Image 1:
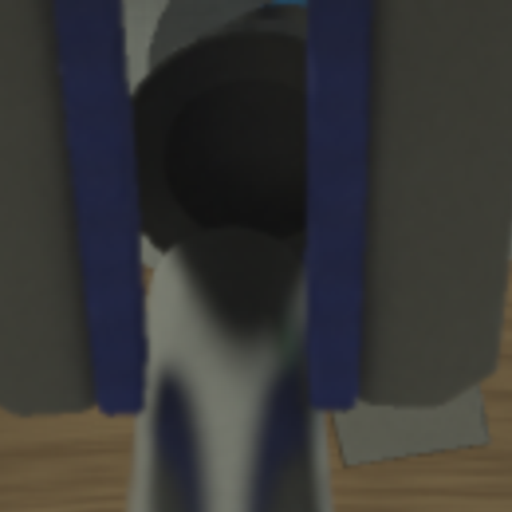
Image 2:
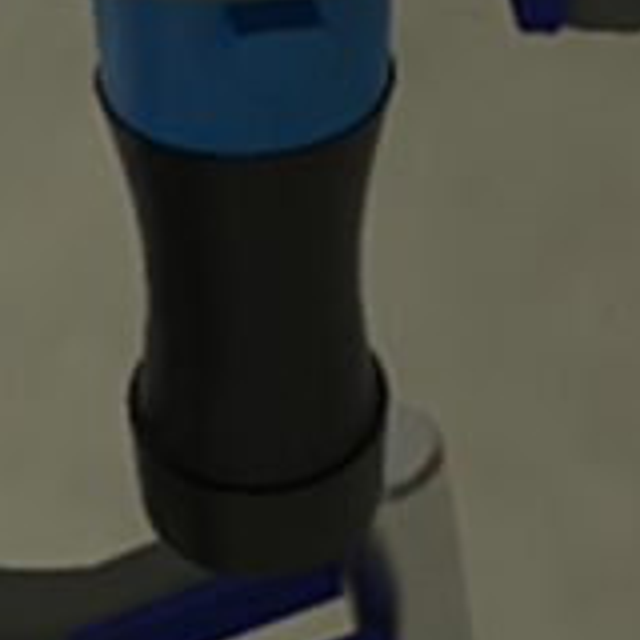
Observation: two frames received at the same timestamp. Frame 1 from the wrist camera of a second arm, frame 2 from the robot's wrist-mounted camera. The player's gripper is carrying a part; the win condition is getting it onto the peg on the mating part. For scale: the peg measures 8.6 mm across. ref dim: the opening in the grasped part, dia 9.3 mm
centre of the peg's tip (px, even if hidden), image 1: (230, 292)
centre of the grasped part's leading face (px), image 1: (253, 161)
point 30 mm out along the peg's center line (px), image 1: (232, 126)
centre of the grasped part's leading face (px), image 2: (261, 482)
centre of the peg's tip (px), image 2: (374, 445)
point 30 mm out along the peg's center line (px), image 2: (279, 30)
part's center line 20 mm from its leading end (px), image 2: (251, 233)
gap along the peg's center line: 1.4 mm
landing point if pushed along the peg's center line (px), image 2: (266, 497)
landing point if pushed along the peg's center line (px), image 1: (253, 170)

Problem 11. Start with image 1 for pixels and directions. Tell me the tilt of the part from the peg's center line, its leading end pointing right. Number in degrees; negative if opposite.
-5

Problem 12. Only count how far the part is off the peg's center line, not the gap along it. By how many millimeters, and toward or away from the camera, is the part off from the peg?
7.3 mm toward the camera.

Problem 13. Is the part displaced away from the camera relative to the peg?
No

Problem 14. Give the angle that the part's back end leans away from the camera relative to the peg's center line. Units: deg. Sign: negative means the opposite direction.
9

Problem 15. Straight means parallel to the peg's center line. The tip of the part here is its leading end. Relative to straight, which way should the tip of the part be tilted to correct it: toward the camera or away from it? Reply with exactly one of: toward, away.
away

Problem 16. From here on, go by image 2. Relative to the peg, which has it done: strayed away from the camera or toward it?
toward

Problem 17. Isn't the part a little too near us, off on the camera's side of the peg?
Yes

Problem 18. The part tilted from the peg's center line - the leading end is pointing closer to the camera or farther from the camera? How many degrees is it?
4 degrees farther

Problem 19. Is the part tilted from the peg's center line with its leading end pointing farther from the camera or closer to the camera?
farther

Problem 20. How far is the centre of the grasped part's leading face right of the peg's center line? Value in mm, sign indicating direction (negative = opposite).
-7.2

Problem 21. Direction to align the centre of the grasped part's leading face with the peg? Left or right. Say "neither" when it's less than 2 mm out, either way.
right

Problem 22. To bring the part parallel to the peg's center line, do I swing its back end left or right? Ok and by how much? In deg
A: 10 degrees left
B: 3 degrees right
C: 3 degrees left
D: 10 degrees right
A
